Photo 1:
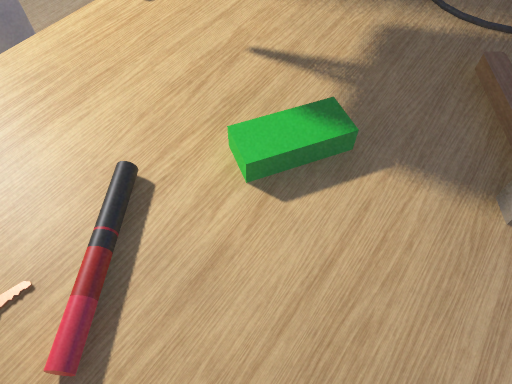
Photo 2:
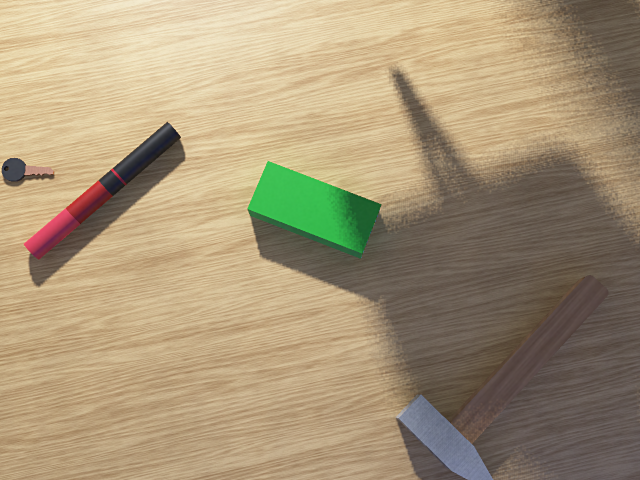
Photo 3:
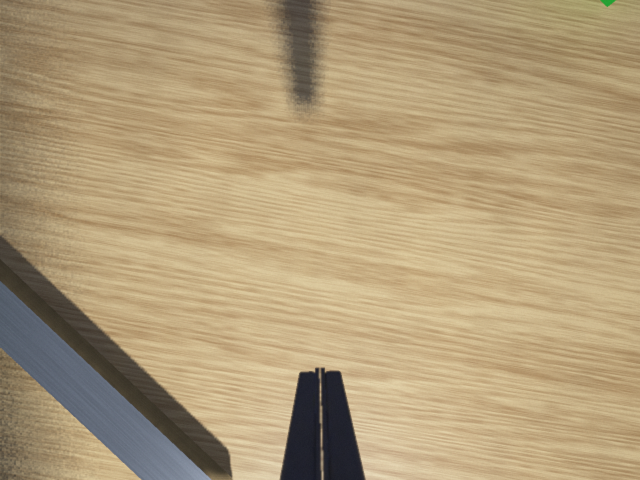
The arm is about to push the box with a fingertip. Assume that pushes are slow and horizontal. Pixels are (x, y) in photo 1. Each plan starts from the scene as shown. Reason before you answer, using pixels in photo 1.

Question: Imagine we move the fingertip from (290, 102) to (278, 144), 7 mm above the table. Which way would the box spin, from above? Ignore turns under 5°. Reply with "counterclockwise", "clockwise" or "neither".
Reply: Center of mass: (291, 138)
Looking along the push, its line passes 9 mm right of the center of mass.
Pushing on the right turns it counterclockwise.
Answer: counterclockwise

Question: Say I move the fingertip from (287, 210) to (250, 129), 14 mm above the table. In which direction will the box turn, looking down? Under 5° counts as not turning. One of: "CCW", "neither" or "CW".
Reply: Center of mass: (291, 138)
Looking along the push, its line passes 28 mm left of the center of mass.
Pushing on the left turns it clockwise.
Answer: CW

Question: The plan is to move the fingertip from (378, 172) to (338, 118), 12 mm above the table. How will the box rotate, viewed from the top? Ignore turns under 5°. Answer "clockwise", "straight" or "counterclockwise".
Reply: Center of mass: (291, 138)
Looking along the push, its line passes 43 mm right of the center of mass.
Pushing on the right turns it counterclockwise.
Answer: counterclockwise

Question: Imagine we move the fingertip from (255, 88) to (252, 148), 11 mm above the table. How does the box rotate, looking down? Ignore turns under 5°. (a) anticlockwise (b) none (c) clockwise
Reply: Center of mass: (291, 138)
Looking along the push, its line passes 30 mm right of the center of mass.
Pushing on the right turns it counterclockwise.
Answer: a

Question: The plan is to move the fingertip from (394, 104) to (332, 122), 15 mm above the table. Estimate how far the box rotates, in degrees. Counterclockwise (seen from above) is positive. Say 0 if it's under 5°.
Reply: Center of mass: (291, 138)
The line of the push goes through the center of mass.
That leaves almost no lever to turn it.
Answer: 0
